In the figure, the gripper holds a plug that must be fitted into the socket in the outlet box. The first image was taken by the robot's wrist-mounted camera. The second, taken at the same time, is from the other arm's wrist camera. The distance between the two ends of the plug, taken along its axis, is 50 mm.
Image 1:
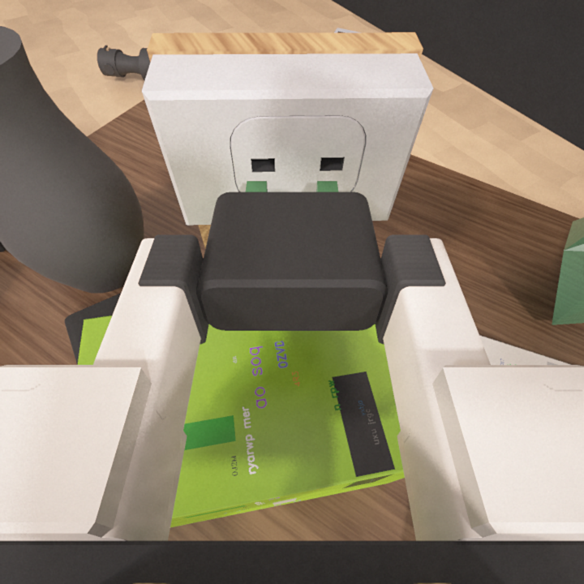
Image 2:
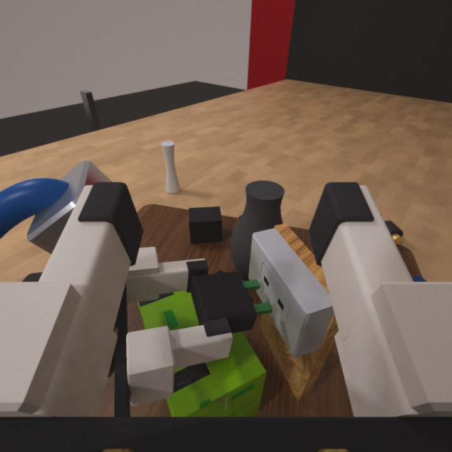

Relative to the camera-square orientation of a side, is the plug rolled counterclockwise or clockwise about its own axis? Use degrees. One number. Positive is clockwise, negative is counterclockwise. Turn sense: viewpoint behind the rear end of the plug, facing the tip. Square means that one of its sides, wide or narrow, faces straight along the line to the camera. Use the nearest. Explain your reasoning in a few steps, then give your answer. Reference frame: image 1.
Across its tip, its midline runs from (247, 185) to (336, 185)
Square to the camera, that would run from (247, 185) to (336, 185)
So it's rolled about 0°
Answer: 0
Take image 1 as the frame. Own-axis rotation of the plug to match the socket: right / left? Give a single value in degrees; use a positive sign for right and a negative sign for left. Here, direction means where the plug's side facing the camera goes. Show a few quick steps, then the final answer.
Across its tip, its midline runs from (247, 185) to (336, 185)
Matched to the socket, that would run from (247, 184) to (336, 185)
So it's rolled about 1° left
Answer: 1
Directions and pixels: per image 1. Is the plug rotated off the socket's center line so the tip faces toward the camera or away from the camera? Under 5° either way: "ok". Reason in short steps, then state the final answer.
If it were straight, the plug would be seen about 42° from end-on
It's seen about 34° from end-on
Its rear end leans 42 - 34 = 8° toward the camera, so its tip points away from the camera
Answer: Away
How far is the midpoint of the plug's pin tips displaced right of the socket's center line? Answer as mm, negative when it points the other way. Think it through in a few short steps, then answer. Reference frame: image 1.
Tip at (292, 185), socket at (297, 164)
Gap along the axis ≈ 5.7 mm
Pushed straight in, it lands at (291, 173)
Its miss has a component of 7.2 px left
Scale that way ≈ 3.09 px/mm
Offset = 7.2 / 3.09 = 2.3 mm
Answer: -2.3
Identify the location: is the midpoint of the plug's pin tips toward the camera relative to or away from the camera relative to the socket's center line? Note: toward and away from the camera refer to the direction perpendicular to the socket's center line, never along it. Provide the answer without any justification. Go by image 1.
Away
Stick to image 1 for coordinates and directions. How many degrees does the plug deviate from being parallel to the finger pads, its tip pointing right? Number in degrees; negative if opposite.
0
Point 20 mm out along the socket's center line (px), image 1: (301, 210)
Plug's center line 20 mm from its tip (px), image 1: (292, 226)
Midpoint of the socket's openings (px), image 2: (273, 292)
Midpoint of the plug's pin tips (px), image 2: (264, 295)
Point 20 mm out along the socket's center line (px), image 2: (247, 300)
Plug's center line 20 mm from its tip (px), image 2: (238, 299)
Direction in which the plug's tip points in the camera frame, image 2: [0.94, -0.06, 0.32]
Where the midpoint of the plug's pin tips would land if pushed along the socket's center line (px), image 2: (271, 293)
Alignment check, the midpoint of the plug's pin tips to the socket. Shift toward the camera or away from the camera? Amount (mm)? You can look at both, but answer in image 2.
3.9 mm toward
